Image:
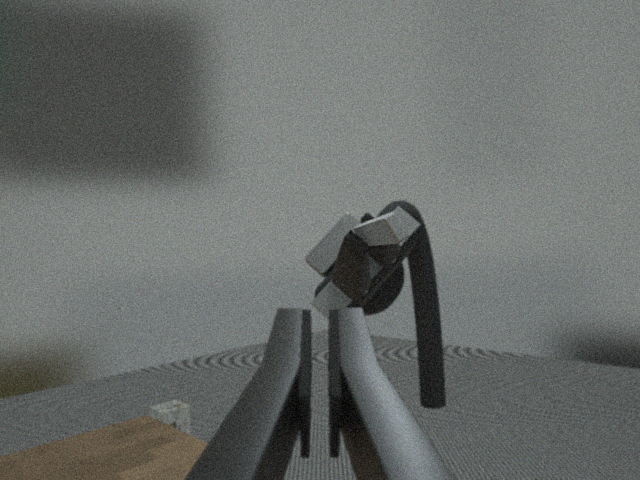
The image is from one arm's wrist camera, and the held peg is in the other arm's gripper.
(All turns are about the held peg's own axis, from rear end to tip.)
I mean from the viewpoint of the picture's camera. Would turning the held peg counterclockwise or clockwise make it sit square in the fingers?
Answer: counterclockwise

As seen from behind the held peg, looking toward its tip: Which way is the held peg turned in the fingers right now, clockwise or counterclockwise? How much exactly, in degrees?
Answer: 15° counterclockwise

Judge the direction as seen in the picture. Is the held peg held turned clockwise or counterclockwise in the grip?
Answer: clockwise

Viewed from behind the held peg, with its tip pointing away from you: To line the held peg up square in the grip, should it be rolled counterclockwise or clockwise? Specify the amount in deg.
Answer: 15° clockwise
